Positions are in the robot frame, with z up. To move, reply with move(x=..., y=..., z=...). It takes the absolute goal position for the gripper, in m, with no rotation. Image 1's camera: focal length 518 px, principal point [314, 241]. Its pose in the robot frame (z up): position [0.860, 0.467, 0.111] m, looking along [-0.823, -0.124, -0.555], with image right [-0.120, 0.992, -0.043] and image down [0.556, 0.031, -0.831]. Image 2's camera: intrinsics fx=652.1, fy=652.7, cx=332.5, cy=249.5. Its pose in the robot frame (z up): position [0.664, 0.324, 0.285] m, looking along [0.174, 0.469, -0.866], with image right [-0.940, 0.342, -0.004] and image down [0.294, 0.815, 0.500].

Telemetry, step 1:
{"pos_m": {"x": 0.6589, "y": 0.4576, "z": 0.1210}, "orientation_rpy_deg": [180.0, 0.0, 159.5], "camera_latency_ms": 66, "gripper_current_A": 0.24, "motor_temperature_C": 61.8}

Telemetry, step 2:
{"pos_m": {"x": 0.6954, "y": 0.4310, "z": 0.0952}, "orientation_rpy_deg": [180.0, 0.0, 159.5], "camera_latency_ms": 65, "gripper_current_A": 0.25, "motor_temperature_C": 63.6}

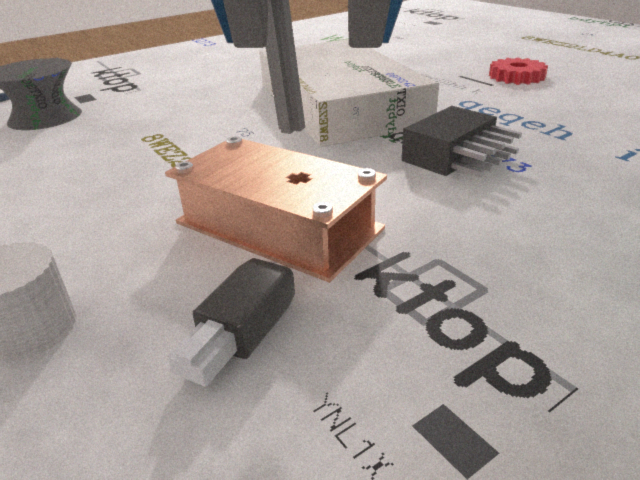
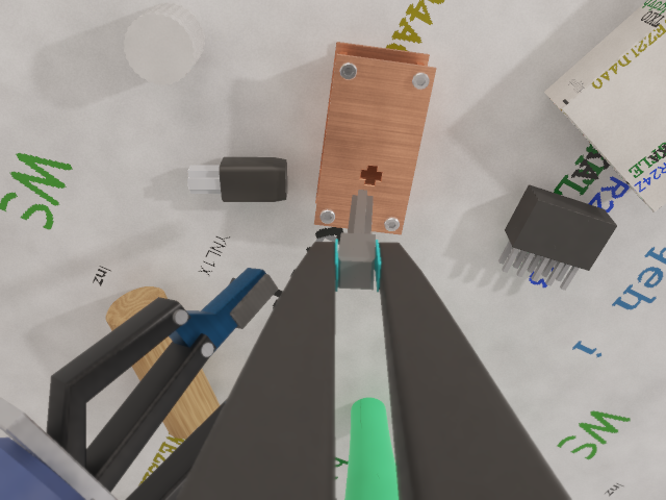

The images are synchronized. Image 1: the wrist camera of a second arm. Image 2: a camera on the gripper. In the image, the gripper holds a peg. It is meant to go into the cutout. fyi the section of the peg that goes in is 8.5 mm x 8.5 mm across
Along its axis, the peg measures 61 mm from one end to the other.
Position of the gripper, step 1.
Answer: {"x": 0.6589, "y": 0.4576, "z": 0.1210}
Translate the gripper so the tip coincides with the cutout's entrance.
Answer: move(x=0.6908, y=0.4314, z=0.0739)
